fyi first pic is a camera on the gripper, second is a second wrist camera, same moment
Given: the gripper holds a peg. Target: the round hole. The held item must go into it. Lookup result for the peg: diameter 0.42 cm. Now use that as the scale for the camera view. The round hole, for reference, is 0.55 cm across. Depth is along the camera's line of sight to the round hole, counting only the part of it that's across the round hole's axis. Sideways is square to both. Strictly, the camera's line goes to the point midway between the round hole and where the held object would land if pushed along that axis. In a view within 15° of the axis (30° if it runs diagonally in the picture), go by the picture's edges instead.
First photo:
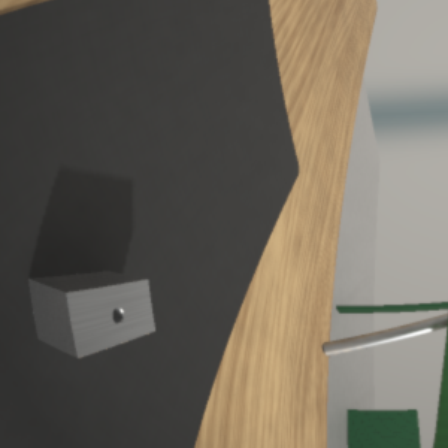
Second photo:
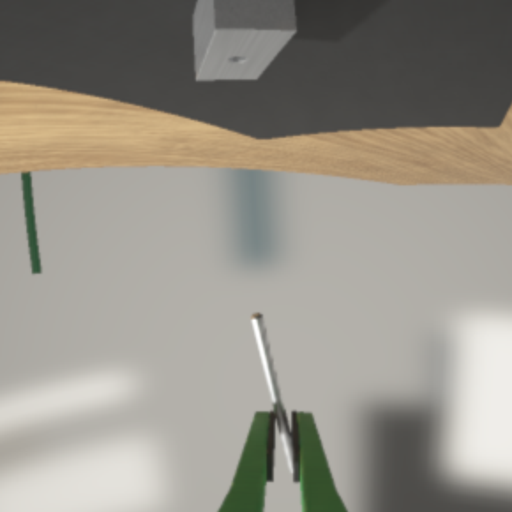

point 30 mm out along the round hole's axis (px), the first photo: (178, 330)
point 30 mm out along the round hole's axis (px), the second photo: (243, 149)
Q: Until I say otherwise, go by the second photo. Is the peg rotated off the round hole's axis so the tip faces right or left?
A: left
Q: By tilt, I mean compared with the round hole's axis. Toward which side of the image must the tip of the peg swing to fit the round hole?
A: Right
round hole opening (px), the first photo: (118, 315)
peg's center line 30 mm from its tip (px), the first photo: (423, 327)
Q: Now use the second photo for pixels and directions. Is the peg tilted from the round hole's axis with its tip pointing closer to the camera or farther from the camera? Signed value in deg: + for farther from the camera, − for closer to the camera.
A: -10
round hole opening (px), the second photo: (237, 59)
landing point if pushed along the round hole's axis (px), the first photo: (117, 316)
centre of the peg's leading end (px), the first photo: (323, 349)
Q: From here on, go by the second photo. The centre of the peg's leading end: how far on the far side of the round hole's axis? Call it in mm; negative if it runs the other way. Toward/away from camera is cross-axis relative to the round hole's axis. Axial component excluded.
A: -1
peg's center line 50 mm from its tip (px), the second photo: (286, 439)
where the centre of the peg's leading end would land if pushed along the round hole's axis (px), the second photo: (237, 59)
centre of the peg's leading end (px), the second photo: (255, 314)
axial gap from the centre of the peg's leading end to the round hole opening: 82 mm
